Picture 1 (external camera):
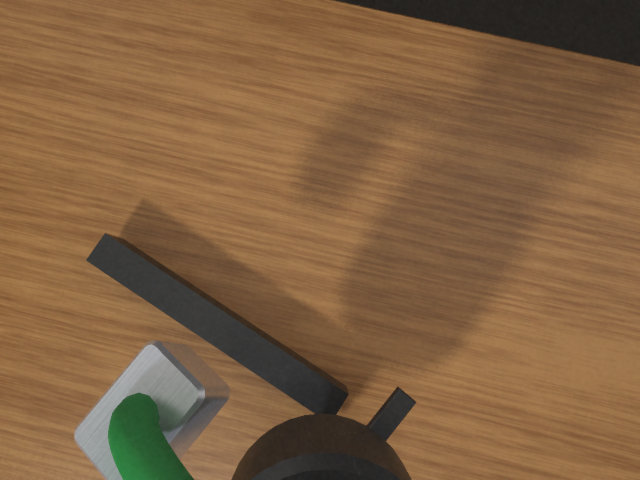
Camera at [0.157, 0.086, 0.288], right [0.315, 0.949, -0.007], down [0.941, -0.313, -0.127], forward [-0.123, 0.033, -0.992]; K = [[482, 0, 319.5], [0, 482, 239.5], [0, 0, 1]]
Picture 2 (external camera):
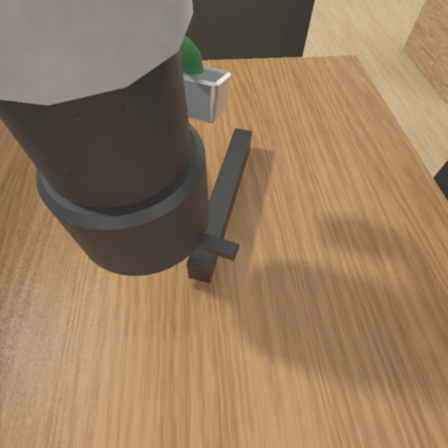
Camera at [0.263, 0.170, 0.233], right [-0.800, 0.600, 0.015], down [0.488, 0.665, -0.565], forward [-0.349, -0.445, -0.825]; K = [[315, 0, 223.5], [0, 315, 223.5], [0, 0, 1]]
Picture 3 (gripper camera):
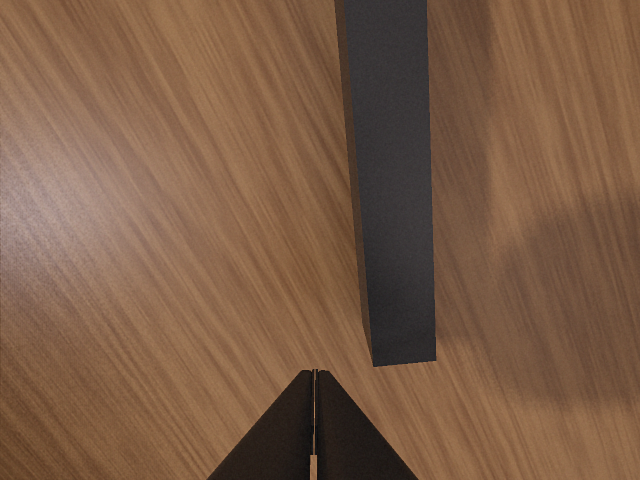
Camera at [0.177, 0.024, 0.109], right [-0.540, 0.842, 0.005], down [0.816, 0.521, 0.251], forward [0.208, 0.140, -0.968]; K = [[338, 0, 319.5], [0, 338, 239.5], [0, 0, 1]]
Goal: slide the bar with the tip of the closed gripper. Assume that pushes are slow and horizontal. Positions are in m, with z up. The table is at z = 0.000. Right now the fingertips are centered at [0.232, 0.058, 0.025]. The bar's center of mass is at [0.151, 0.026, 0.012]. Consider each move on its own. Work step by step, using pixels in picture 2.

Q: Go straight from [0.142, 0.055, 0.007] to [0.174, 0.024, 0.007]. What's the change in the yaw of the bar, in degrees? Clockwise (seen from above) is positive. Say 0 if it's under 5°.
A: Center of mass: [224, 196]
Path: [251, 216] to [202, 209]
Looking along the push, its line passes 0.014 m left of the center of mass.
Pushing on the left turns it clockwise.
Answer: 26

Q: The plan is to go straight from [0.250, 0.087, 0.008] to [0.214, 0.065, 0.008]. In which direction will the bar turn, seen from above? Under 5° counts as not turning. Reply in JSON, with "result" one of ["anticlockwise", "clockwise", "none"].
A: Center of mass: [224, 196]
Path: [164, 315] to [189, 266]
The line of the push goes through the center of mass.
That leaves almost no lever to turn it.
Answer: {"result": "none"}
